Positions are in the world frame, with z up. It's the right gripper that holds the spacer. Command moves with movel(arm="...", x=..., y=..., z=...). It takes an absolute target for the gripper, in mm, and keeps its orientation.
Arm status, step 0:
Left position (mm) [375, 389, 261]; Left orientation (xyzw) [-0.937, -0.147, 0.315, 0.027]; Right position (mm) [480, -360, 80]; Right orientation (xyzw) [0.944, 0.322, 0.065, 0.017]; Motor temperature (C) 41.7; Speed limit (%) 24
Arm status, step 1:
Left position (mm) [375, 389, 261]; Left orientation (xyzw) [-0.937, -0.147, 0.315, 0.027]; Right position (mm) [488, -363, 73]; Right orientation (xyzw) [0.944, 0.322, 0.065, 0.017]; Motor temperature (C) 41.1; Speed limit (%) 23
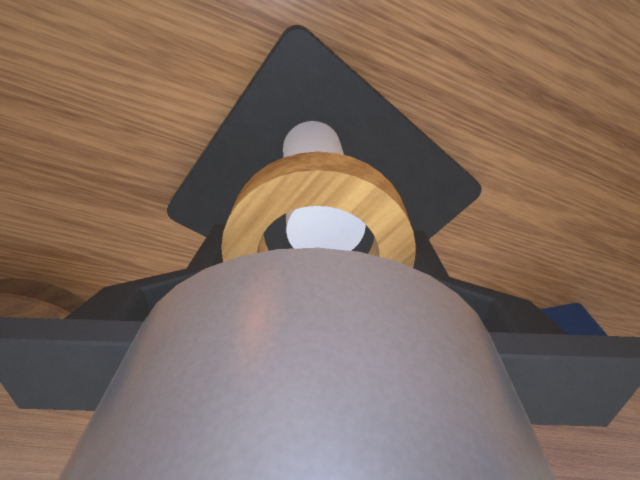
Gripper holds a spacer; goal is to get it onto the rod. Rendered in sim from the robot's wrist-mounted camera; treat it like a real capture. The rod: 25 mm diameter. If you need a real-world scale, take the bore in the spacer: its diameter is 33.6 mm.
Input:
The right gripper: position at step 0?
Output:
[480, -360, 80]
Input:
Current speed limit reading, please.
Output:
23%
